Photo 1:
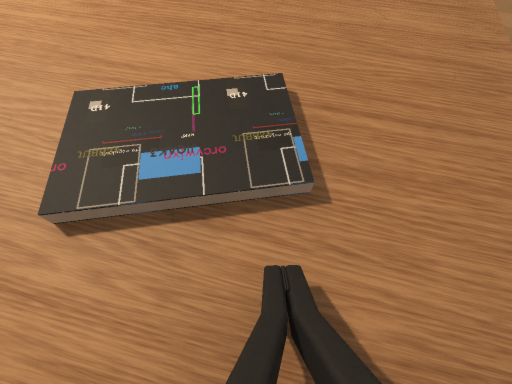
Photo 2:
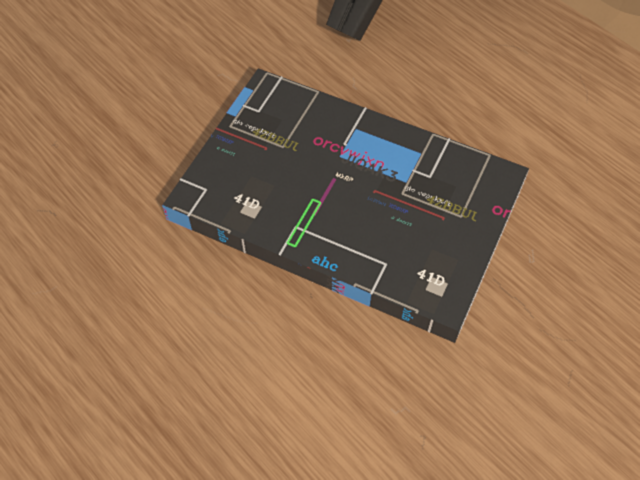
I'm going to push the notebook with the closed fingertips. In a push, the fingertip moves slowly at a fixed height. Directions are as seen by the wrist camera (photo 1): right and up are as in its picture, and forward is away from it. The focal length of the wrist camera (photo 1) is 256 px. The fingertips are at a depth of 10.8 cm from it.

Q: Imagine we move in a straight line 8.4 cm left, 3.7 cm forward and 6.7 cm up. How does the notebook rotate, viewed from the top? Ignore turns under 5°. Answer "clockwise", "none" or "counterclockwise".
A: clockwise

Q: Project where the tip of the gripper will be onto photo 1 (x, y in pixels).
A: [126, 138]

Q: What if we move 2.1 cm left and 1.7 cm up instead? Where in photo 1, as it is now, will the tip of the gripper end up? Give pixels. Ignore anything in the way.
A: [233, 239]

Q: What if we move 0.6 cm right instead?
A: [296, 278]
